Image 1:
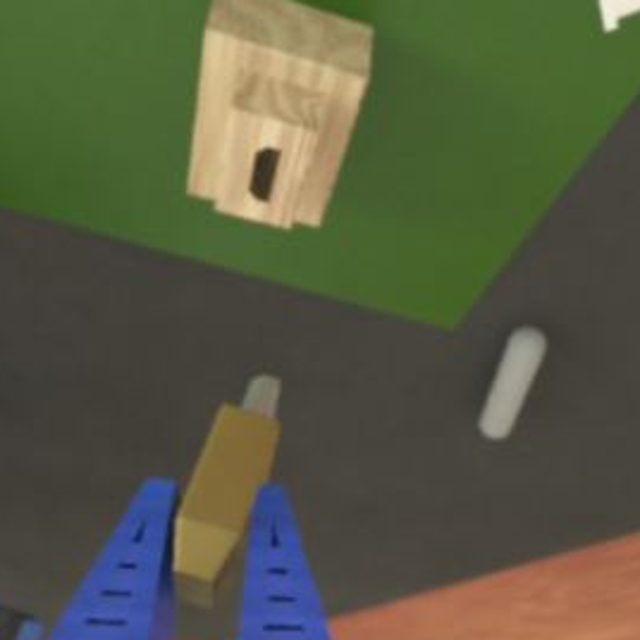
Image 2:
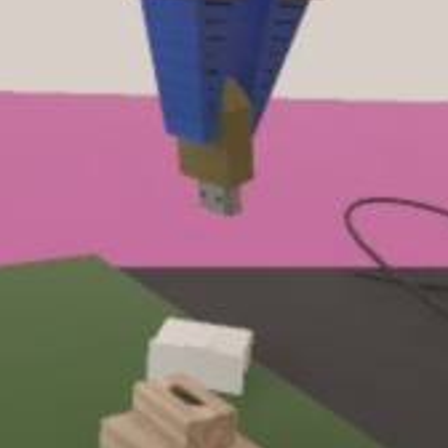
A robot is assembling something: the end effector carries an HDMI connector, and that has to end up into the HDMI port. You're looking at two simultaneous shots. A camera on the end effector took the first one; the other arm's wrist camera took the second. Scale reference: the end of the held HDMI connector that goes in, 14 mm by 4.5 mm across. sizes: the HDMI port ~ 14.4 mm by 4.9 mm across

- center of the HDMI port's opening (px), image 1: (263, 174)
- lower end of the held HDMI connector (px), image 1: (263, 398)
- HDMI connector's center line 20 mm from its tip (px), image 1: (225, 500)
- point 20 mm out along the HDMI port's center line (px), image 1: (250, 246)
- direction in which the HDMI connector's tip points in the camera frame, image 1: [0.21, -0.82, 0.53]
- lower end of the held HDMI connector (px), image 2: (217, 209)
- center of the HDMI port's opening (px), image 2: (184, 395)
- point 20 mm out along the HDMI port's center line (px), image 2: (190, 330)
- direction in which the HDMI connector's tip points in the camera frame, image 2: [0.11, 0.89, 0.45]
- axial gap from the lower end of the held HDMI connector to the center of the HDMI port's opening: 54 mm
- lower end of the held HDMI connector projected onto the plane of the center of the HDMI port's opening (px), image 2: (201, 390)
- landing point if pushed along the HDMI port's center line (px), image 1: (294, 179)
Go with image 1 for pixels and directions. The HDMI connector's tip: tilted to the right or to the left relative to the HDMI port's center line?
right
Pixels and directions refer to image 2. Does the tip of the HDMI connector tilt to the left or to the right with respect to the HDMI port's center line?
right
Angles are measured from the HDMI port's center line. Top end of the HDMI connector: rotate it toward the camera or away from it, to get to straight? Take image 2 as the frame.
Away
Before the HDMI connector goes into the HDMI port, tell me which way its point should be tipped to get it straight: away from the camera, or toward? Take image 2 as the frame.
Toward
